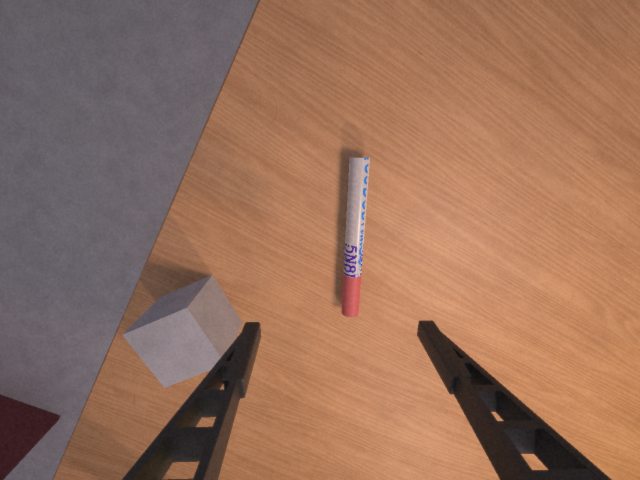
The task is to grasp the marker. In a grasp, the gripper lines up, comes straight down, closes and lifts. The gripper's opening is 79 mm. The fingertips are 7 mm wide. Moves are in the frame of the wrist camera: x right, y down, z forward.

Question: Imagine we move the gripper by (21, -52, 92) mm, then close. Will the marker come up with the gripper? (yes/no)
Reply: no

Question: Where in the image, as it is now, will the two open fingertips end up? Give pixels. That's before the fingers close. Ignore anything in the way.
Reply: (309, 231) and (404, 231)

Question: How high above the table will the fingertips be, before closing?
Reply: 15 mm

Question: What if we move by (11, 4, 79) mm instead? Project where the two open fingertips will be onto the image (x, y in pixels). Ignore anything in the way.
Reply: (296, 302) and (396, 302)

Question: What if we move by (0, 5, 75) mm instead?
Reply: (281, 304) and (383, 303)

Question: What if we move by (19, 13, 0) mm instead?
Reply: (298, 355) and (454, 353)

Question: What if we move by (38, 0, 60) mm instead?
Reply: (332, 303) and (441, 302)

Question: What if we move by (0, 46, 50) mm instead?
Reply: (276, 373) and (392, 371)

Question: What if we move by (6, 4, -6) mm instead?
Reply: (271, 341) and (435, 339)

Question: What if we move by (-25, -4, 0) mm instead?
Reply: (211, 322) and (369, 320)

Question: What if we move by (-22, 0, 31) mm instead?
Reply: (234, 313) and (364, 312)
